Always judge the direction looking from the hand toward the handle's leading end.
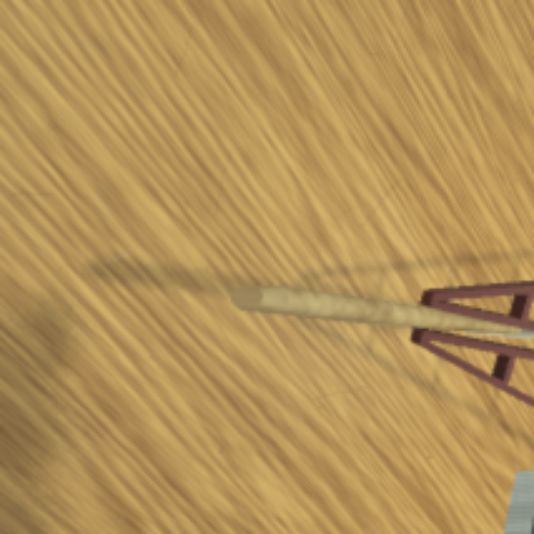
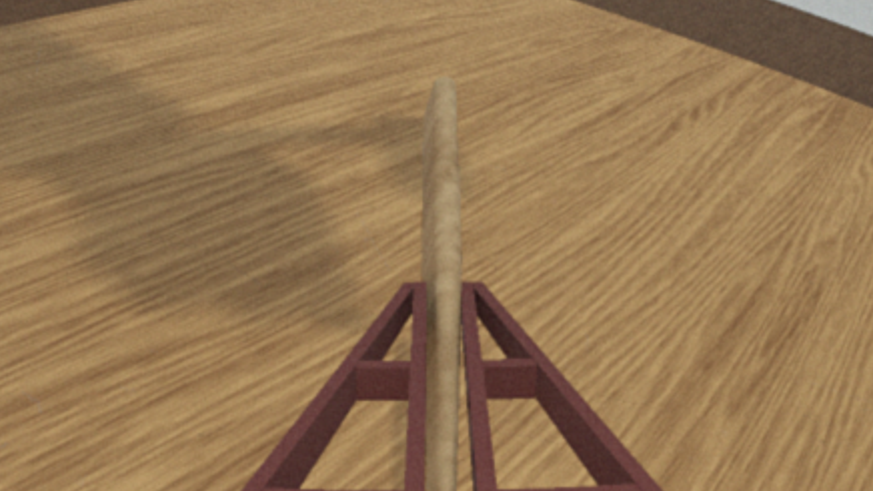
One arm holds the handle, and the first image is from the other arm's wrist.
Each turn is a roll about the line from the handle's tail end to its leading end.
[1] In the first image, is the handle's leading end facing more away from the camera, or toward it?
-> Toward

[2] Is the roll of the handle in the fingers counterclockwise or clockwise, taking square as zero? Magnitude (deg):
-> Clockwise, 15°
